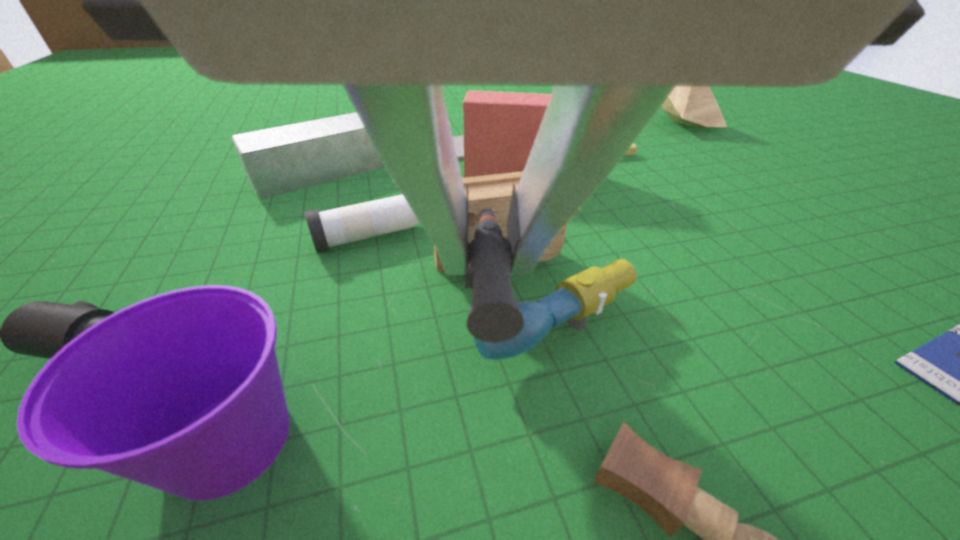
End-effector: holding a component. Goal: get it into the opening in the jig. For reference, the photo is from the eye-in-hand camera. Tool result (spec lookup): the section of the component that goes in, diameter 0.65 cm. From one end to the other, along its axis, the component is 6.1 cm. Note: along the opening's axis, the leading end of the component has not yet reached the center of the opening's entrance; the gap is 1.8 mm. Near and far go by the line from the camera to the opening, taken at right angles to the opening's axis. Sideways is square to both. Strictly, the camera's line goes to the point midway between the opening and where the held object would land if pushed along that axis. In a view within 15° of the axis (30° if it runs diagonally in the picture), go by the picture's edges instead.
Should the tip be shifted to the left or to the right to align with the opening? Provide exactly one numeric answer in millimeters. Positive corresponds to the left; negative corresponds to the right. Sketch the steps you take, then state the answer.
Tip at (486, 214), opening at (468, 220)
Gap along the axis ≈ 1.8 mm
Pushed straight in, it lands at (485, 212)
Its miss has a component of 18.4 px to the right
Scale that way ≈ 2.42 px/mm
Offset = 18.4 / 2.42 = 7.6 mm
Answer: +7.6
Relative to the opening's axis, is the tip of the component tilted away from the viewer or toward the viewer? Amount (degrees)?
6 degrees away
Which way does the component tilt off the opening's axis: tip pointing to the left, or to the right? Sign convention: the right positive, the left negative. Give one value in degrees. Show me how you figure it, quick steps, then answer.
Tip at (486, 214)
50 mm back along its center line: (493, 298)
If it were straight, that would be at (529, 297)
The difference has a component of 32.6 px to the left
At about 3.22 px/mm, that's 32.6 / 3.22 = 10.1 mm
Its back end leans asin(10.1 / 50) = 12° that way, so its tip points to the right
Answer: +12
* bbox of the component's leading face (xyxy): [478, 207, 494, 221]
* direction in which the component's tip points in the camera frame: [-0.03, -0.63, 0.78]
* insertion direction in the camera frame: [-0.25, -0.63, 0.74]
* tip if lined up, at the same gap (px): (469, 222)
